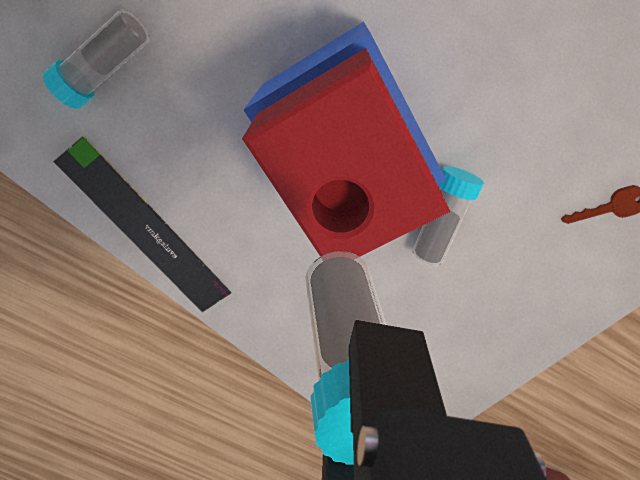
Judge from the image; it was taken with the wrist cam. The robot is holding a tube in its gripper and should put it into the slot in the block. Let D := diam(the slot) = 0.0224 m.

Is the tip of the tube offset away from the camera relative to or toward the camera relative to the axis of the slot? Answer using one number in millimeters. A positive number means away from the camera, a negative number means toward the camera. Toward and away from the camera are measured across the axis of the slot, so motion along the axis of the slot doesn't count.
0.1

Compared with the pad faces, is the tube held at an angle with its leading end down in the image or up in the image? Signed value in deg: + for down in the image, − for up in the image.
-5

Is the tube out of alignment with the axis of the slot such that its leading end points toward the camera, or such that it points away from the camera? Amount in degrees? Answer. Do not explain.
Toward, 6 deg

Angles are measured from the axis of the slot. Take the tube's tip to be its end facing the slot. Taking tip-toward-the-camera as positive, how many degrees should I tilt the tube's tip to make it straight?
-6 degrees

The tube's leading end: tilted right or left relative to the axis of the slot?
Left

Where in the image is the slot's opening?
[340, 208]

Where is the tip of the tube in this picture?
[337, 276]

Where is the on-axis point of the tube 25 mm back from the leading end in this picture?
[350, 333]

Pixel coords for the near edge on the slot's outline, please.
[340, 181]

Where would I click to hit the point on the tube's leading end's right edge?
[366, 274]

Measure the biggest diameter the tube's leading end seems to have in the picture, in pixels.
58 px

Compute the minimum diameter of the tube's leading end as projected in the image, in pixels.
46 px

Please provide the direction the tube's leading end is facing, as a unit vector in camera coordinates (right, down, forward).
[-0.11, -0.52, 0.85]

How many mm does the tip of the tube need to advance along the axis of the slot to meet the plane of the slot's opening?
51.9 mm

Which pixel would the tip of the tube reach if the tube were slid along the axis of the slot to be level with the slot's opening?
[337, 208]

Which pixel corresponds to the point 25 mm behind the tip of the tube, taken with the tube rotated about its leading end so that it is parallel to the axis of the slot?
[337, 325]
